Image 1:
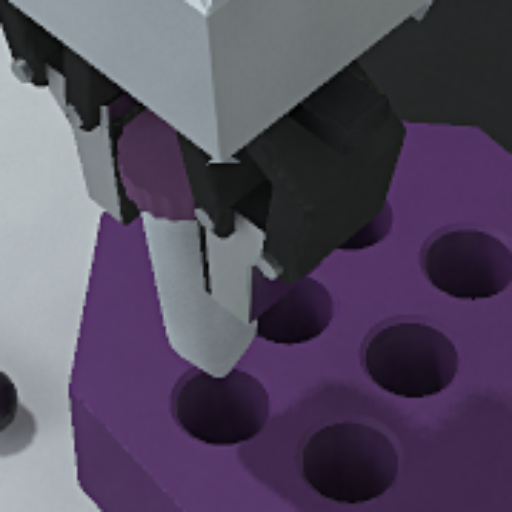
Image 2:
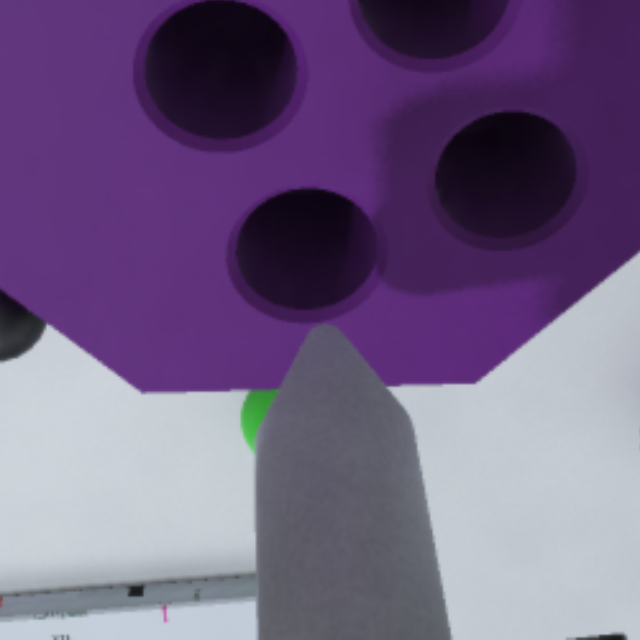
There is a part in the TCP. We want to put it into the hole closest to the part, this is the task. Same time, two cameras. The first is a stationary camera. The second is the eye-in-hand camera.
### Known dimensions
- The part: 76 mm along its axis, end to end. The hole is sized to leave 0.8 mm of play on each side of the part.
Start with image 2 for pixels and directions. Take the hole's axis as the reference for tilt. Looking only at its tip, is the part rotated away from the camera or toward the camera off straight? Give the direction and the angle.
Toward the camera, 7°

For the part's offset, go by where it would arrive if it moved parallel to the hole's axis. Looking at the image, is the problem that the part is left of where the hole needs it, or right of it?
It's right of it.

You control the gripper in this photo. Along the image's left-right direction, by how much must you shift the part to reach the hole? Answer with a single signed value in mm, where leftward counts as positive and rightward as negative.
+2 mm

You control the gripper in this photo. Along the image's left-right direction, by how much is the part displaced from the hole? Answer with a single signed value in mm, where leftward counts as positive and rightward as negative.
-2 mm

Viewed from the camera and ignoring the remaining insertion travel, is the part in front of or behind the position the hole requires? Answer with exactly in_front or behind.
behind
